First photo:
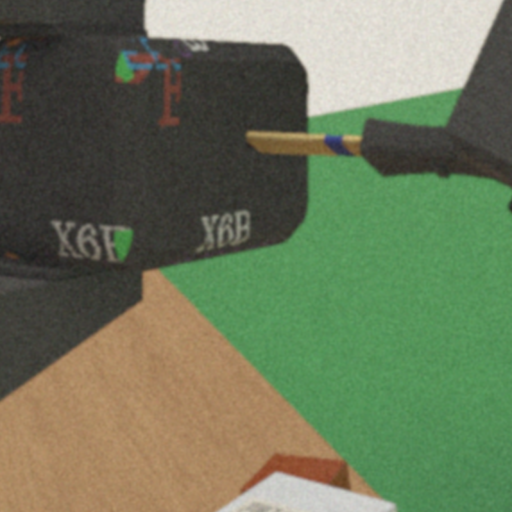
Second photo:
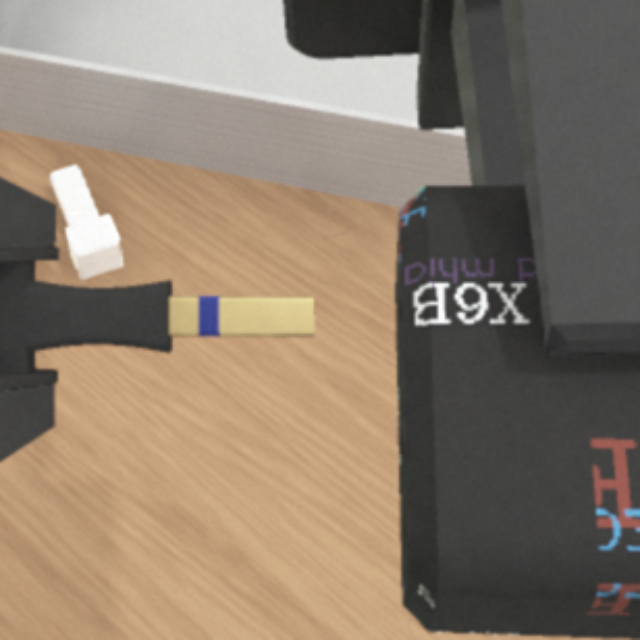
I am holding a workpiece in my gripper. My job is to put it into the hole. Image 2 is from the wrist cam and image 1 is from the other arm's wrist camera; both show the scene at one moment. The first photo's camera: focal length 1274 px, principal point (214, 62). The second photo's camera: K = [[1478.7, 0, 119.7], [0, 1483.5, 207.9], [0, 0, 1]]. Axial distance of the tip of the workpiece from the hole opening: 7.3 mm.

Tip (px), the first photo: (255, 142)
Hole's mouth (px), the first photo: (254, 143)
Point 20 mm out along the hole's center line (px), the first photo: (431, 150)
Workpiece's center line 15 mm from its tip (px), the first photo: (400, 148)
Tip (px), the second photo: (314, 316)
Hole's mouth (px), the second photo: (401, 449)
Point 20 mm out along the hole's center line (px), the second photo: (165, 445)
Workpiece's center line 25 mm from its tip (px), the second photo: (35, 315)
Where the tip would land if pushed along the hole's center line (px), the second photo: (399, 316)
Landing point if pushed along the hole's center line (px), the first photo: (191, 139)
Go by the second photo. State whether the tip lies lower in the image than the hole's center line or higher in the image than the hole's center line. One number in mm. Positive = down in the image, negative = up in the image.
-11
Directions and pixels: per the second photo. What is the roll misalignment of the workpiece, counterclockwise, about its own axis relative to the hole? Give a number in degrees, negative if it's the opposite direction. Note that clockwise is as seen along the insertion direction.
-25
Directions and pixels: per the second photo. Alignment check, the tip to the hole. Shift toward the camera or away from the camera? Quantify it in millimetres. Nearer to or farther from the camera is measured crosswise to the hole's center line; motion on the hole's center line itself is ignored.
Toward, 3 mm
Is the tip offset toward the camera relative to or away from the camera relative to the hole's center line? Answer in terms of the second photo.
Away
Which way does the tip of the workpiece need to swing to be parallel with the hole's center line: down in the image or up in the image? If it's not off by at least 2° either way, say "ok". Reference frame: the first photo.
ok
